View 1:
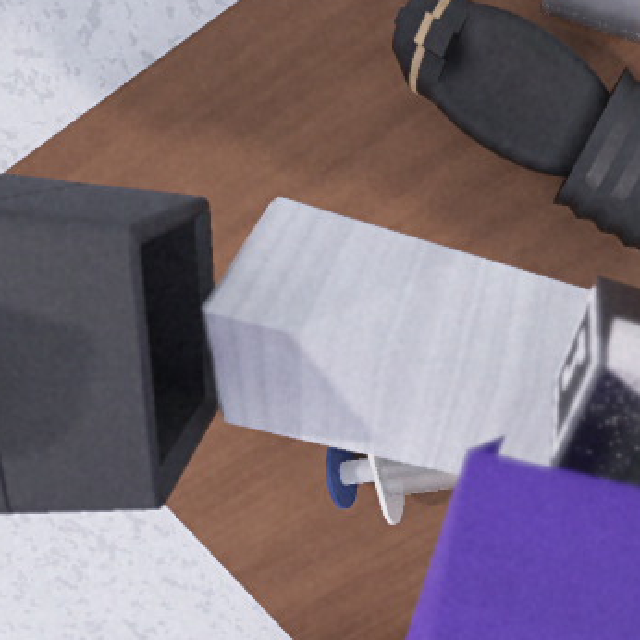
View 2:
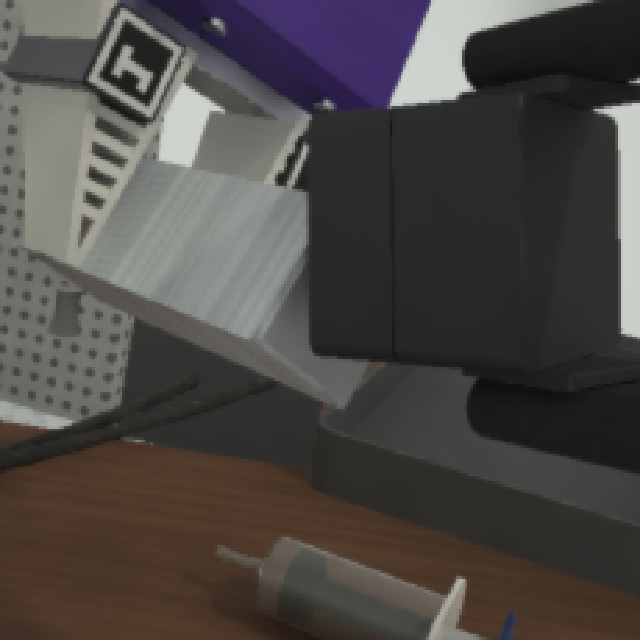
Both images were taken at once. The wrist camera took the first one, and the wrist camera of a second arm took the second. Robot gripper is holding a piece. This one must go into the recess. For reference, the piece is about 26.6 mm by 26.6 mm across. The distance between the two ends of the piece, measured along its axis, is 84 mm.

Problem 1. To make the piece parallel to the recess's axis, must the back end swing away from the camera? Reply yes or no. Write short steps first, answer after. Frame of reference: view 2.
Tip at (342, 309)
50 mm back along its center line: (173, 252)
If it were straight, that would be at (137, 299)
The difference has a component of 29.1 px away from the camera
At about 3.72 px/mm, that's 29.1 / 3.72 = 7.8 mm
Its back end leans asin(7.8 / 50) = 9° that way, so its tip points towards the camera
Answer: No

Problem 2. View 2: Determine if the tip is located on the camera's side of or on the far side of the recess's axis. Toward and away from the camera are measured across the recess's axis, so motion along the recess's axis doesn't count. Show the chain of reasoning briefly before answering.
View 2: tip at (342, 309), recess at (374, 234)
View 1: tip at (245, 309), recess at (187, 338)
Let g be the gap along the axis, d the offset away from view 2's camera, and s the offset downward in view 2
s ≈ 12.3 mm
In view 2 it looks 5.3 mm out along the axis: 0.83 g - 0.55 d + 0.03 s = 5.3
In view 1 it looks -5.2 mm across the axis (down is positive): 0.94 d - 0.35 s = -5.2
Solving: g = 5.3 mm, d = -1.0 mm
Answer: Camera's side

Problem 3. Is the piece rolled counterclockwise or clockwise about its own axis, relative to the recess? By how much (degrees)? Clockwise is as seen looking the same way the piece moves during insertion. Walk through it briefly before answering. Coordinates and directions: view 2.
Across its tip, its midline runs from (306, 373) to (378, 246)
Matched to the recess, that would run from (333, 380) to (352, 235)
So it's rolled about 32° counterclockwise
Answer: Counterclockwise, 32 degrees

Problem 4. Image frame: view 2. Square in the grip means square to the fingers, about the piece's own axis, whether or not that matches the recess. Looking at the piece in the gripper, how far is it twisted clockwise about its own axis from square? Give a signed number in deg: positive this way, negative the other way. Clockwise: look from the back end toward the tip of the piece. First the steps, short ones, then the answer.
Across its tip, its midline runs from (306, 373) to (378, 246)
Square in the fingers, that would run from (314, 378) to (370, 240)
So it's rolled about 11° counterclockwise
Answer: -11

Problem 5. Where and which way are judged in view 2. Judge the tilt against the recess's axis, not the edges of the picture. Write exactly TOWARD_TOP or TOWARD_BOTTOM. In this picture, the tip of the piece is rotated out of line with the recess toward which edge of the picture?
TOWARD_BOTTOM

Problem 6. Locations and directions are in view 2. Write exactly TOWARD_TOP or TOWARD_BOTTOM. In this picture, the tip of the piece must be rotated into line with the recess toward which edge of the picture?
TOWARD_TOP
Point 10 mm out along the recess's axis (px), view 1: (265, 342)
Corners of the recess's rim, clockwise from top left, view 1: (144, 251), (206, 219), (216, 396), (165, 480)
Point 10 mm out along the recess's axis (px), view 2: (325, 235)
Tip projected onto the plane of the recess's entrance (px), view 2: (370, 310)
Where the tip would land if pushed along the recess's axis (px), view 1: (207, 306)

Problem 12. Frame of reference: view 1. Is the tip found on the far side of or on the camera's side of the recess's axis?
Far side

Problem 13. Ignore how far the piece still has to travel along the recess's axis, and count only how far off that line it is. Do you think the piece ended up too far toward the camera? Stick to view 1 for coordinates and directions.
No

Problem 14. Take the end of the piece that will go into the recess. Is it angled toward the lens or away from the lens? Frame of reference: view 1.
Away from the lens

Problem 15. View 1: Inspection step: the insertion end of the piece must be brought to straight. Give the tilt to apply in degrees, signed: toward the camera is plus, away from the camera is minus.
8°
